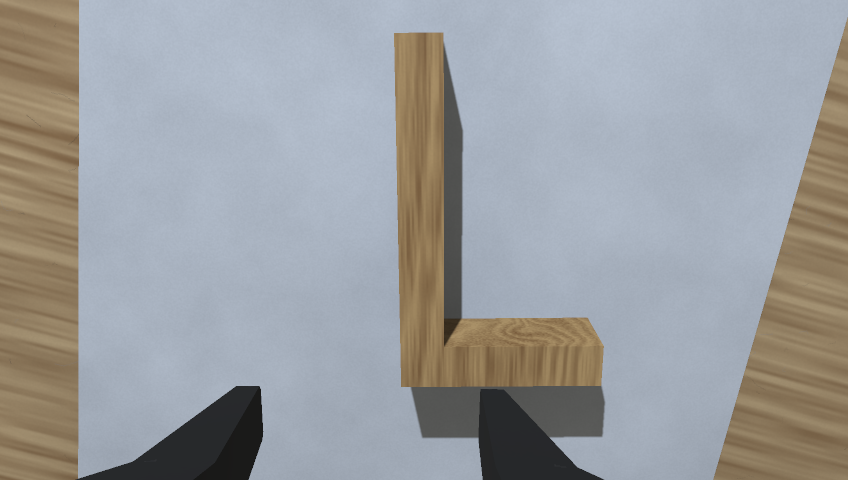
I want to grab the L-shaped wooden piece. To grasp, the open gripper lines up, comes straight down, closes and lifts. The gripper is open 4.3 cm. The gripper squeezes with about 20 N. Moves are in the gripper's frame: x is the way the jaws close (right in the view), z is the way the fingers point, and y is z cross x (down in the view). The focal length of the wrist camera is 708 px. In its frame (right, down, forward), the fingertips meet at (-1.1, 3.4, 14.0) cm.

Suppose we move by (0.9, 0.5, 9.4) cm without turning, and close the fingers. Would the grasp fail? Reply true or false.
true

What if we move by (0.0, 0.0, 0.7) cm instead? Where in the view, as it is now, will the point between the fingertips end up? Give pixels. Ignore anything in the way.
(373, 394)

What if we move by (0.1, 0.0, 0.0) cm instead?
(376, 412)
